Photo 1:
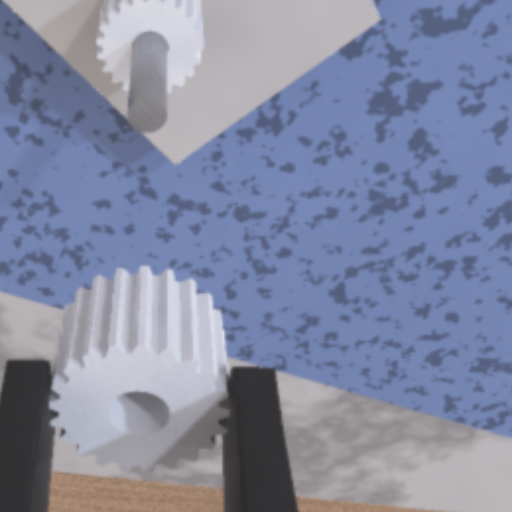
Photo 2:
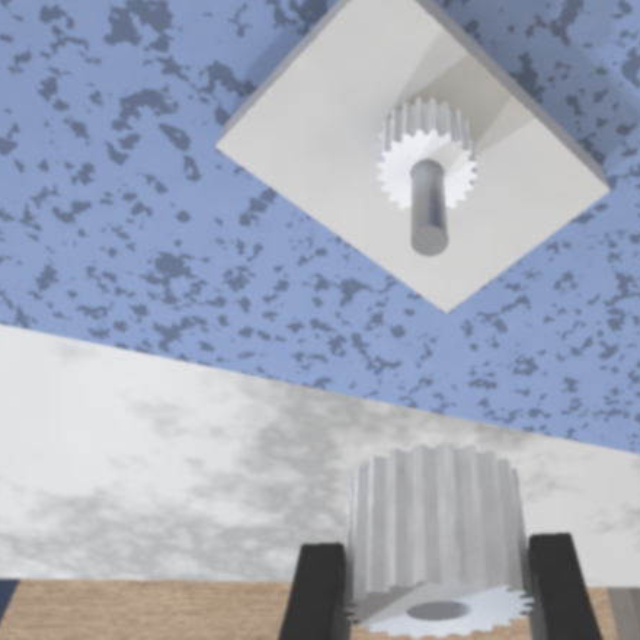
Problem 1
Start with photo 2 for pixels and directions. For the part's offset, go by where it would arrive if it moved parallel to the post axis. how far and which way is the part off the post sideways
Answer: 1 mm left

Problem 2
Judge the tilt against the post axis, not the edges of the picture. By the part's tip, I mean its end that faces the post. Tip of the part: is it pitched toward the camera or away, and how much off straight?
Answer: Toward, 10°

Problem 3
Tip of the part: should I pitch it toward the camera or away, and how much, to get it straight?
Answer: Away, 10°
